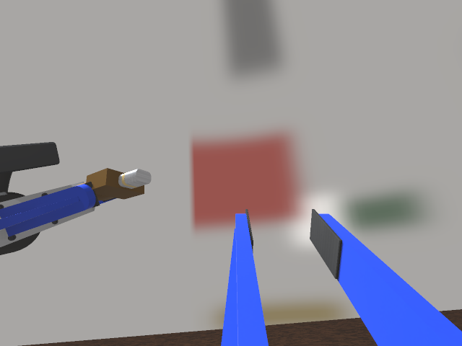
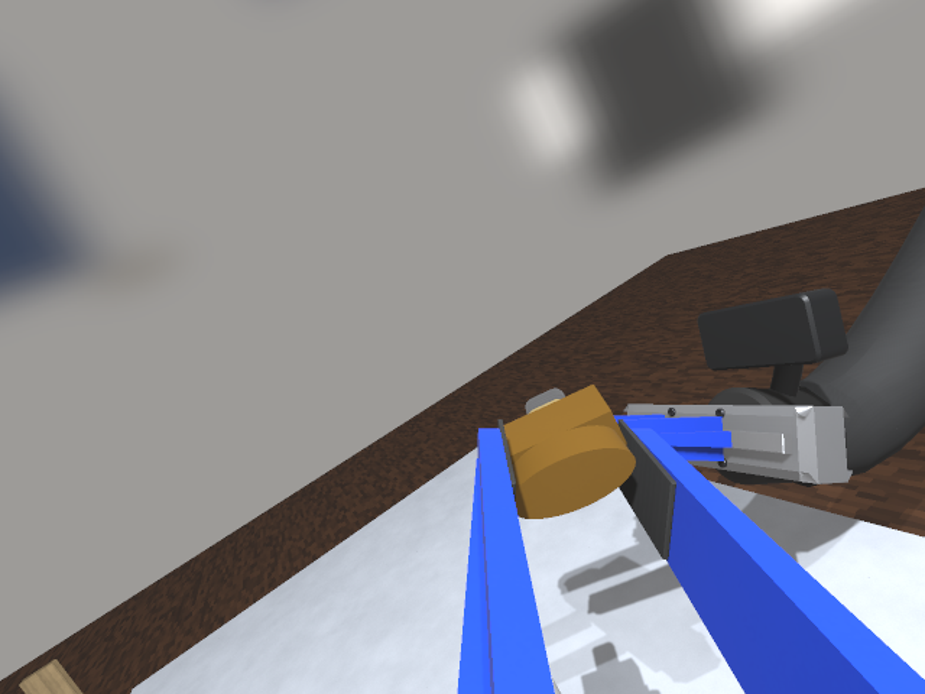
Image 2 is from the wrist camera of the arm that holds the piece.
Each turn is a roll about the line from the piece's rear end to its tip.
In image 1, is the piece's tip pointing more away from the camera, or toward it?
Toward
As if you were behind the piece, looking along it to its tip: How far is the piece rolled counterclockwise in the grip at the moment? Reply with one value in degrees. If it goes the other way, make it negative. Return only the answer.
27
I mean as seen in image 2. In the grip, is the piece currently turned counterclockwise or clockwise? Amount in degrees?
Counterclockwise, 27°
